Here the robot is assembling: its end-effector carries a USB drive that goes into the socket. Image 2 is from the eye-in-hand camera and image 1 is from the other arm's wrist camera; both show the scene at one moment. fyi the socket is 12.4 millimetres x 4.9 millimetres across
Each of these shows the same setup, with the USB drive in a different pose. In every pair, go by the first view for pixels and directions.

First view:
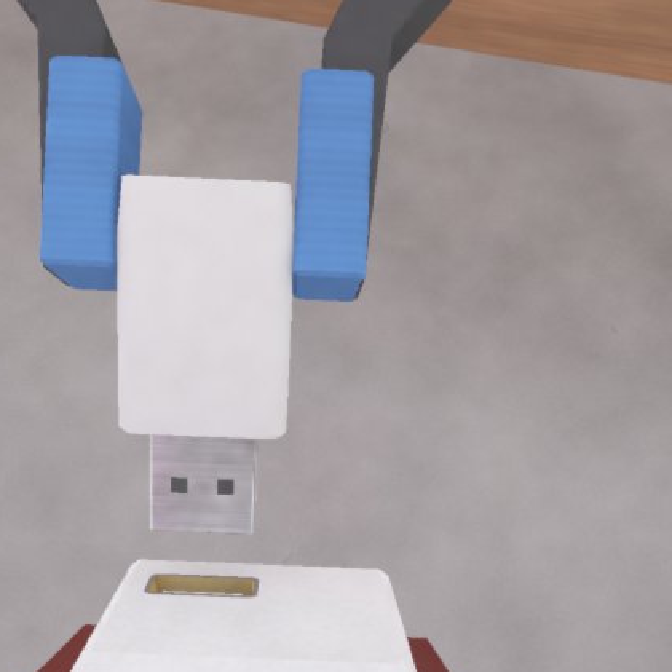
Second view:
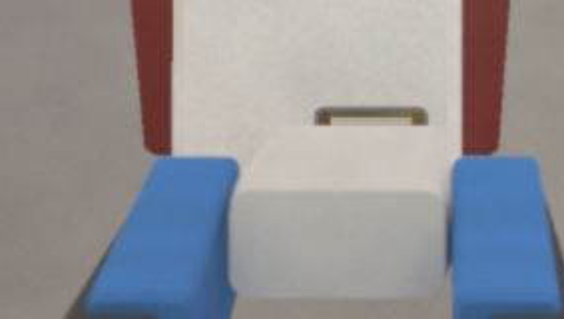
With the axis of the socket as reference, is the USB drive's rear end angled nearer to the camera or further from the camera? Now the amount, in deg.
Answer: 0.0 degrees

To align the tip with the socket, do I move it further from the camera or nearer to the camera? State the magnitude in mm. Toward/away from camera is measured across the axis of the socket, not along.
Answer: 0.0 mm

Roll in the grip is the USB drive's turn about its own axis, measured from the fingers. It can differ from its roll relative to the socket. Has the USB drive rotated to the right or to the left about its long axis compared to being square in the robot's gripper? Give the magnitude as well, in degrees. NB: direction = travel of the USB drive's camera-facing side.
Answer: 0.0 degrees
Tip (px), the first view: [203, 526]
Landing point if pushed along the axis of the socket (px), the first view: [202, 585]

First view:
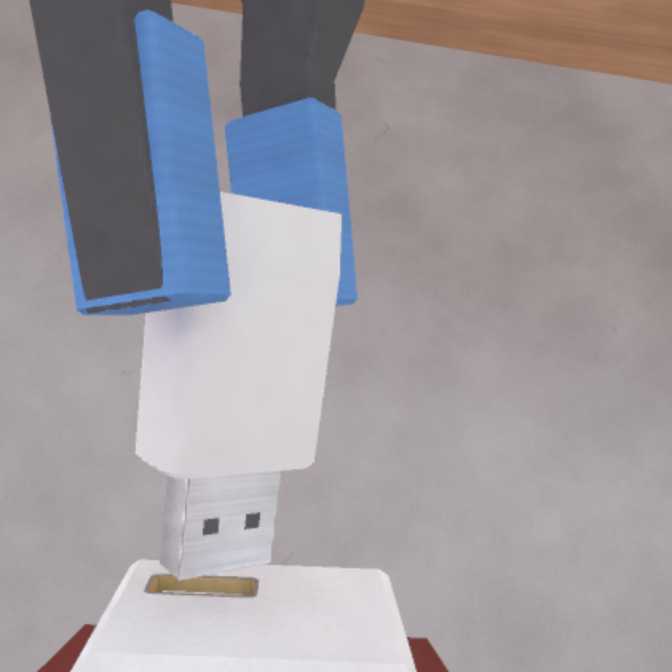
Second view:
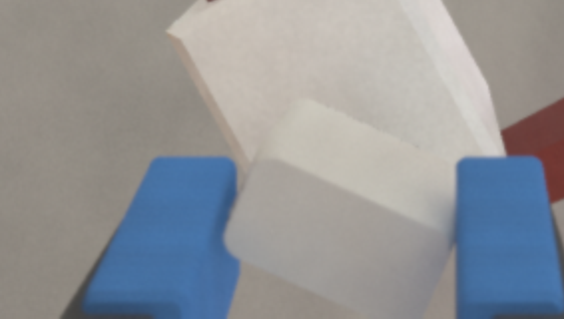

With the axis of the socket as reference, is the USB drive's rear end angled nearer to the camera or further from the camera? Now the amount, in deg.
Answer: Nearer, 1.3 degrees

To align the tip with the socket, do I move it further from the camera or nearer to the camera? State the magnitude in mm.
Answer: Further, 6.6 mm

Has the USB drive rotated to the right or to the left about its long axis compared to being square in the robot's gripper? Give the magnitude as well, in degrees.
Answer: Left, 23.9 degrees
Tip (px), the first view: [216, 564]
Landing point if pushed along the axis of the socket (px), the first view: [215, 609]

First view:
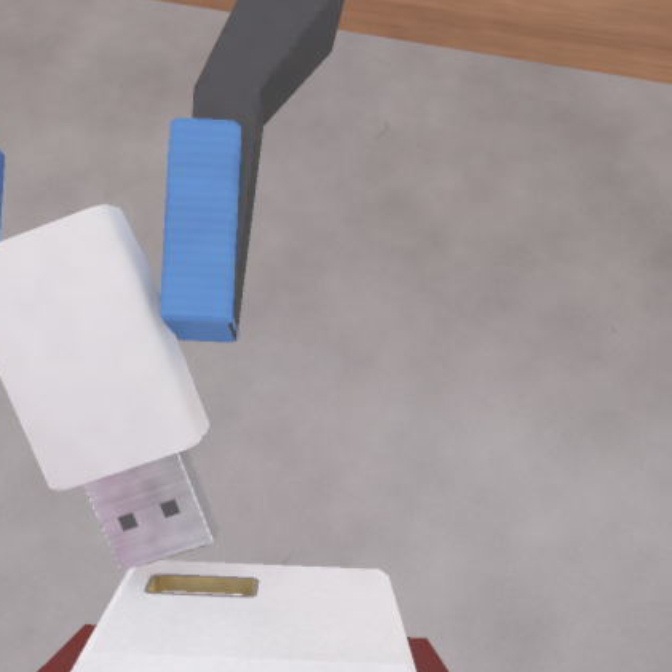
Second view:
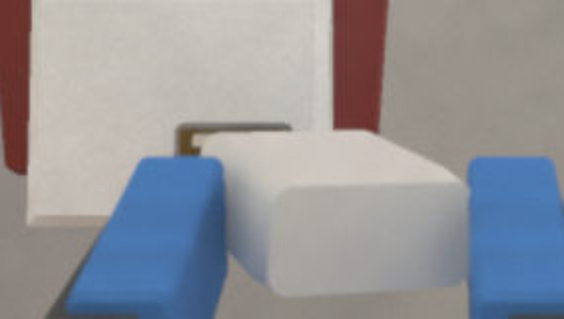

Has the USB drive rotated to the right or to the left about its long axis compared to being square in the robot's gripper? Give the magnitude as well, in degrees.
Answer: Left, 2.7 degrees
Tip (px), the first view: [171, 551]
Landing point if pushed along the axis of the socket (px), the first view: [170, 584]

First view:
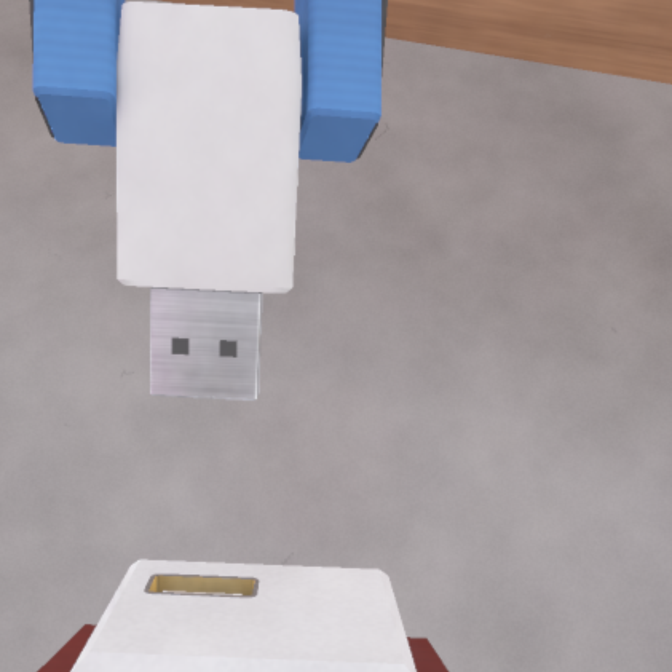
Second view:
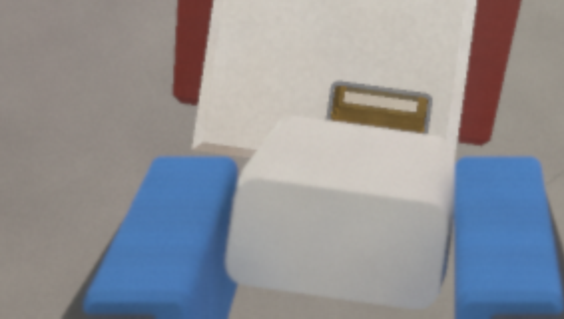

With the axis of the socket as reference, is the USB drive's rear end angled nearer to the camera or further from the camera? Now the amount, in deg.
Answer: Nearer, 0.1 degrees

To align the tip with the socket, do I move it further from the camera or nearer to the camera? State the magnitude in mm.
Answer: 0.0 mm

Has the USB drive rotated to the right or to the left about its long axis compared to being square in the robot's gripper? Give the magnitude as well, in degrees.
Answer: Left, 8.0 degrees
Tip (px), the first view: [205, 395]
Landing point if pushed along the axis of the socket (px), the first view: [202, 585]

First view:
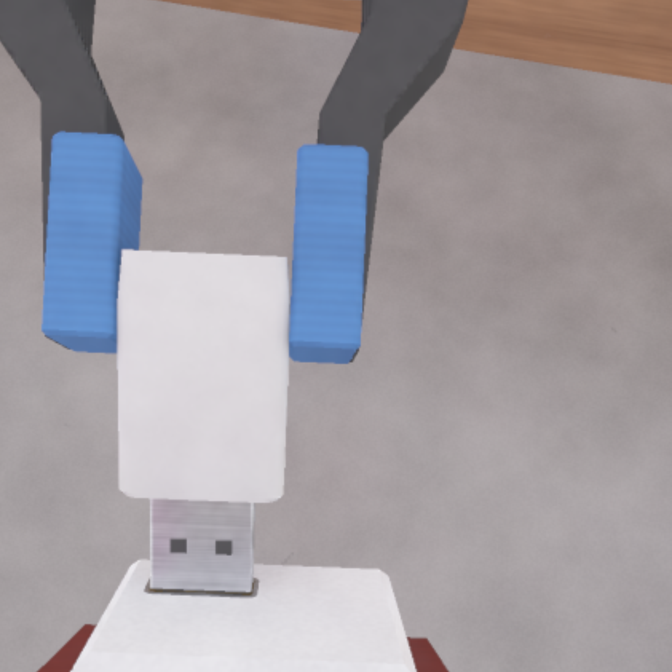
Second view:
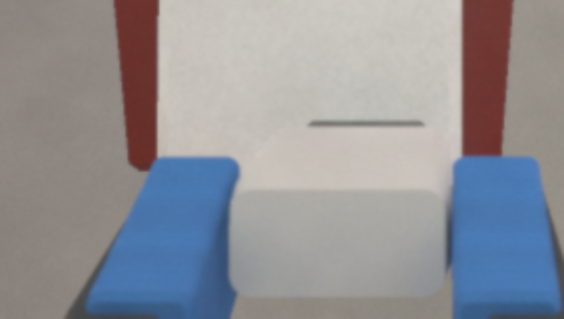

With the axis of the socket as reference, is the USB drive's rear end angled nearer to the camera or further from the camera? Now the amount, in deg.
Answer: Further, 0.2 degrees

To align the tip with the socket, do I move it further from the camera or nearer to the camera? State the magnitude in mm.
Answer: 0.0 mm

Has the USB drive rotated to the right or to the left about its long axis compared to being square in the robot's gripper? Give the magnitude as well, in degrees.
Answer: 0.0 degrees
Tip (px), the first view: [202, 584]
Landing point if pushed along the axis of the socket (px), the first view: [202, 585]

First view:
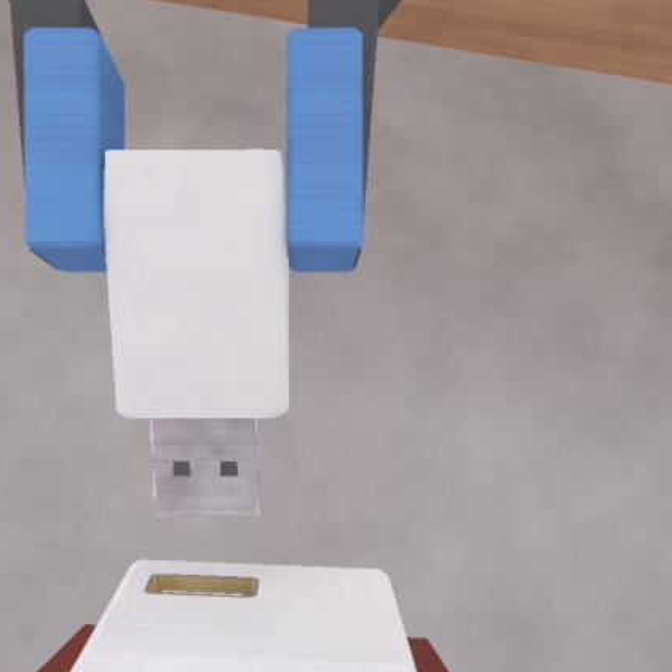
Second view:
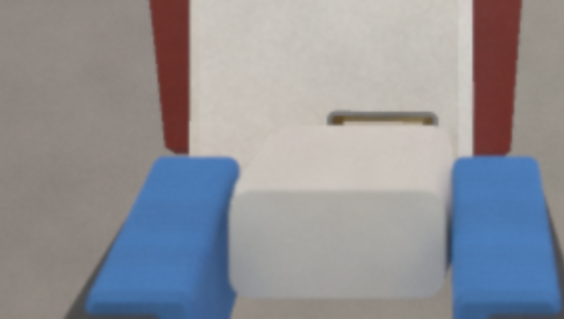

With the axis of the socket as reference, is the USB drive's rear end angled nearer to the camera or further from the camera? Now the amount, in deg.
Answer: Nearer, 1.5 degrees

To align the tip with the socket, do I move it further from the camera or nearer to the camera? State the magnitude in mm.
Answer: Further, 1.3 mm

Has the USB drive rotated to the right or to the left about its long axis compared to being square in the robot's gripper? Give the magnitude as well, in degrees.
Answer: 0.0 degrees
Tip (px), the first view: [209, 510]
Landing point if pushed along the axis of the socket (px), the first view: [208, 590]
